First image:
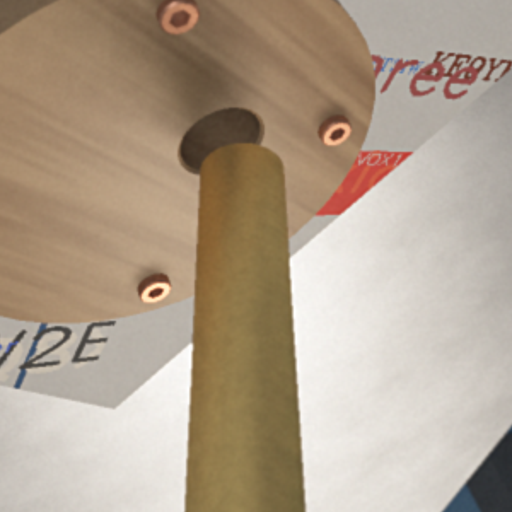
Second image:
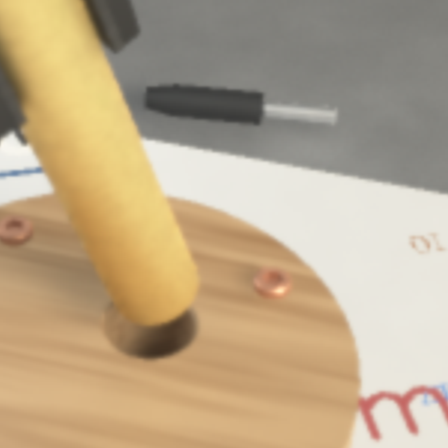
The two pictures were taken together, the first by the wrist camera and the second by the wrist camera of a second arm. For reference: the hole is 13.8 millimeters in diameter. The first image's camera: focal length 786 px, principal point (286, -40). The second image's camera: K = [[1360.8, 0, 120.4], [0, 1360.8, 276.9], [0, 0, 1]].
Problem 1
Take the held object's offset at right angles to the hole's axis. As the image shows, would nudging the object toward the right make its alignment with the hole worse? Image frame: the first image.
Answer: Yes

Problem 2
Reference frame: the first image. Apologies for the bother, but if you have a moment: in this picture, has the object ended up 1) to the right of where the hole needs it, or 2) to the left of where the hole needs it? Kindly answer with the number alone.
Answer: 1

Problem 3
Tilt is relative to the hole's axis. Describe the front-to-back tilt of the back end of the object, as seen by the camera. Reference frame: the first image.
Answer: Leaning toward the camera

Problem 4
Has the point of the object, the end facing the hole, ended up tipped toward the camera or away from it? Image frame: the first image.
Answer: Away from it

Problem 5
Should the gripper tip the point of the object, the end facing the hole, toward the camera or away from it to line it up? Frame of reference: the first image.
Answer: Toward the camera

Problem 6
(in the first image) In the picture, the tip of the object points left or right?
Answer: right

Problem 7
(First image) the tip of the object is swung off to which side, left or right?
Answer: right

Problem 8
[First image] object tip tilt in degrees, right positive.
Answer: 18.9
